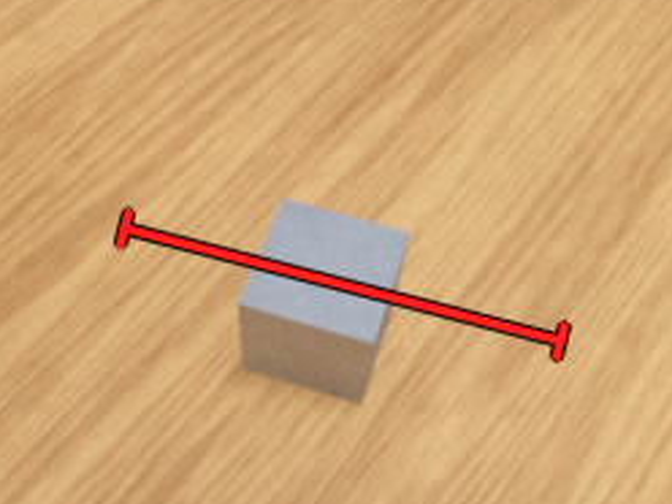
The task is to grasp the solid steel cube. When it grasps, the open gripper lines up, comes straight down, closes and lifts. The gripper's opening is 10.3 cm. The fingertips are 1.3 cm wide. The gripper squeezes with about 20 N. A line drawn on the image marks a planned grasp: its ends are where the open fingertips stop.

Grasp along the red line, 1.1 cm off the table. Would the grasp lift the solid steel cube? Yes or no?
Yes
